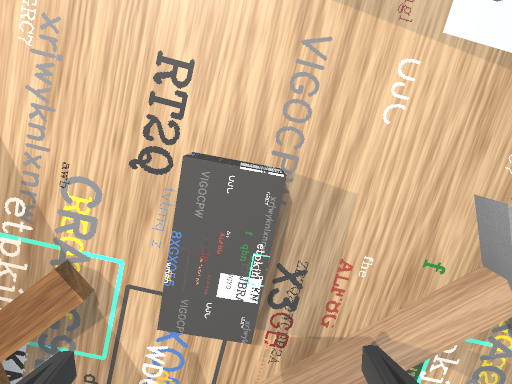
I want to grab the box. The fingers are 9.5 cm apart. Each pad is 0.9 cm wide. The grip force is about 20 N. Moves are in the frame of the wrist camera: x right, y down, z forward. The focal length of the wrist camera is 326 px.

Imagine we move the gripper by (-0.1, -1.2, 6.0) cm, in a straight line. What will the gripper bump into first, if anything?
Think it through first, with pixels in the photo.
Path of the gripper's tip: (220, 360) to (230, 277)
Height above the table: 10.2 cm to 4.1 cm
Nothing is in the way.
Answer: Nothing
